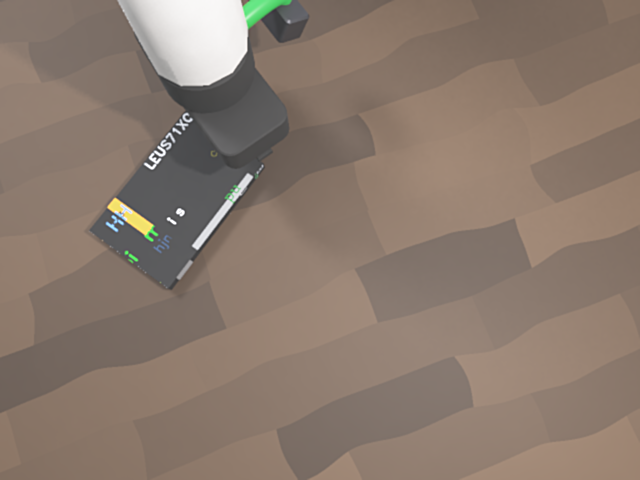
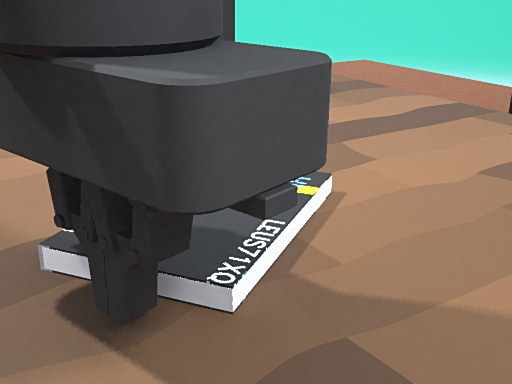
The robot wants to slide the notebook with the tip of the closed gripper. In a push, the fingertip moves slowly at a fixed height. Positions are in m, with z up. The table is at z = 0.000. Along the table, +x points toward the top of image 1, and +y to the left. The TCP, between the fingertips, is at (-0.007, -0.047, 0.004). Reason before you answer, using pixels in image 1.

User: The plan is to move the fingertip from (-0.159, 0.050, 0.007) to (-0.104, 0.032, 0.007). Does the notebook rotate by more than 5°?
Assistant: Center of mass: (178, 198)
Path: (105, 291) to (130, 226)
Looking along the push, its line passes 0.030 m left of the center of mass.
Pushing on the left turns it clockwise.
Answer: Yes.
